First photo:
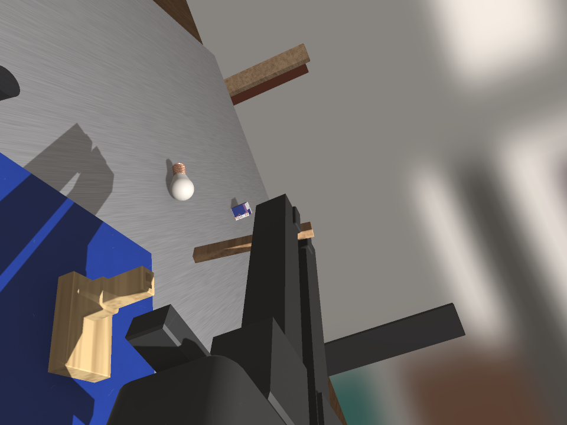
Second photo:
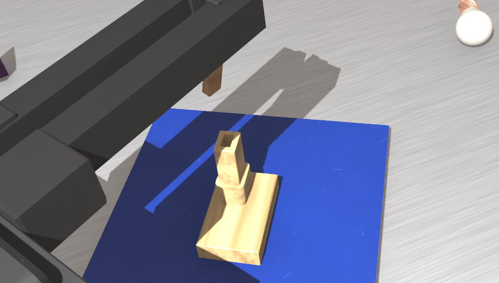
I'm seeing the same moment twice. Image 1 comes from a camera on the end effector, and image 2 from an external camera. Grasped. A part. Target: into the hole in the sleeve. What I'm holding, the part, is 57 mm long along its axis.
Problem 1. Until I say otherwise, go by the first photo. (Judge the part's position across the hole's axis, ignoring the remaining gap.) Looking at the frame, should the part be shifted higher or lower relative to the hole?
Lower
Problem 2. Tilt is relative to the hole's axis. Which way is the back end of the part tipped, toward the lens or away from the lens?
Away from the lens
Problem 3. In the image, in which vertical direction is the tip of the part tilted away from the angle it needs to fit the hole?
Up
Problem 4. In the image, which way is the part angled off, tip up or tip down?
Tip up
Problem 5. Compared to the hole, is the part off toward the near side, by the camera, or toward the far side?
Toward the near side, 2 mm.
